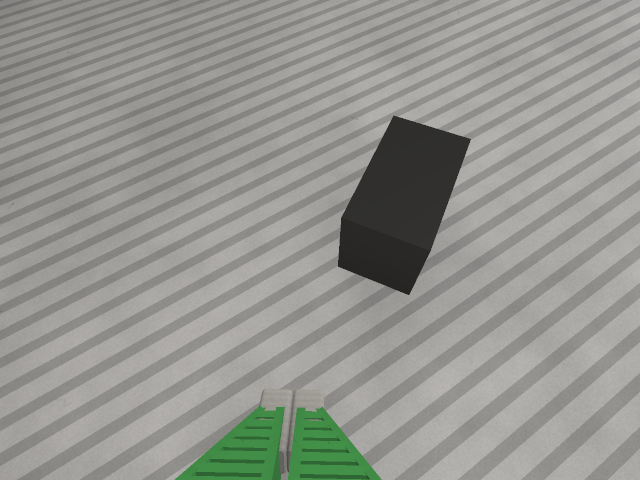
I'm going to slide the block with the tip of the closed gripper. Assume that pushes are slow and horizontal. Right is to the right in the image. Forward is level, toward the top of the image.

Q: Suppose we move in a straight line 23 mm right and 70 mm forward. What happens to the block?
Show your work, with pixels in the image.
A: The push goes from [293, 400] to [354, 218].
In the image, it goes mostly up.
The center of mass is at [401, 205].
The push's line passes left of the center of mass.
Pushing up, left of the center of mass, turns it clockwise.
Answer: It slides, and turns clockwise by about 10° (seen from above).

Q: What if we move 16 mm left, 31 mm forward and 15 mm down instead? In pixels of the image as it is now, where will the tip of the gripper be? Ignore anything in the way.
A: [257, 323]

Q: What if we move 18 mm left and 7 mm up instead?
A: [234, 396]
